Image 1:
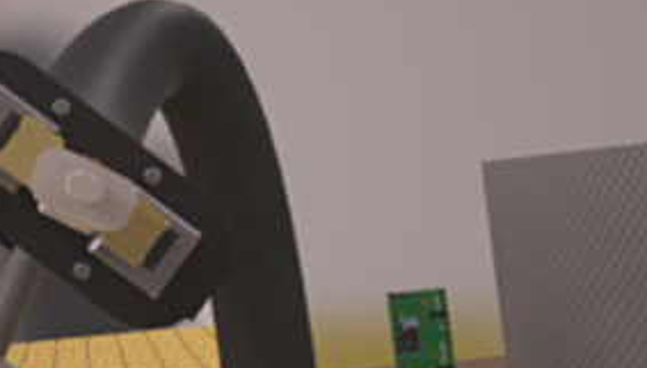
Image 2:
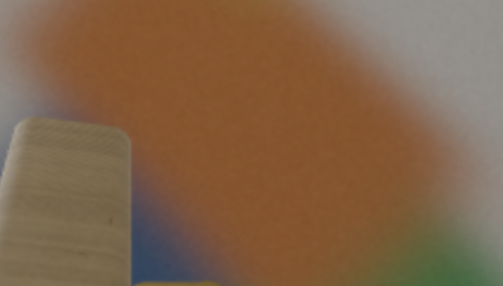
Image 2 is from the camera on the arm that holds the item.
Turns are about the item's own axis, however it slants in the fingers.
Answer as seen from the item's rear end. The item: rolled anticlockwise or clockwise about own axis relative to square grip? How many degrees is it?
11° clockwise
